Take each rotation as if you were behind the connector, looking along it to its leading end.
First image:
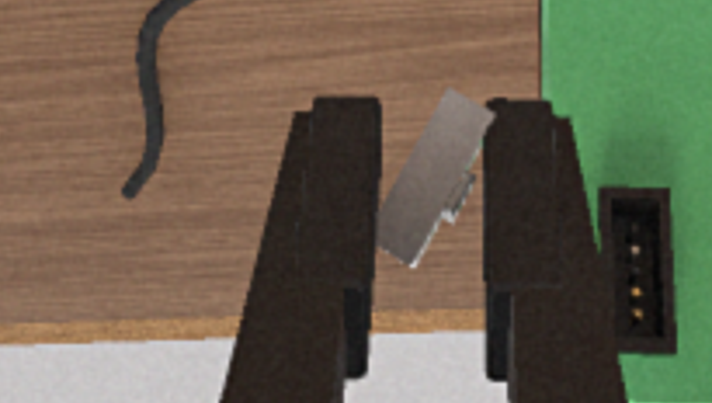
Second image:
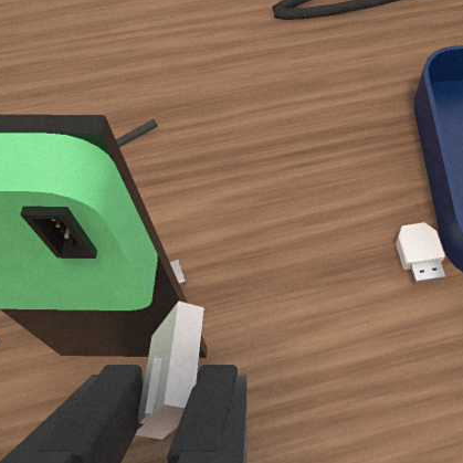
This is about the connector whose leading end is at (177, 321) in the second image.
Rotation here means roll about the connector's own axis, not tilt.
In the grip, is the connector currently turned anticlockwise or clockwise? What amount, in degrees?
29 degrees clockwise
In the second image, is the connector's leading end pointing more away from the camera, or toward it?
away
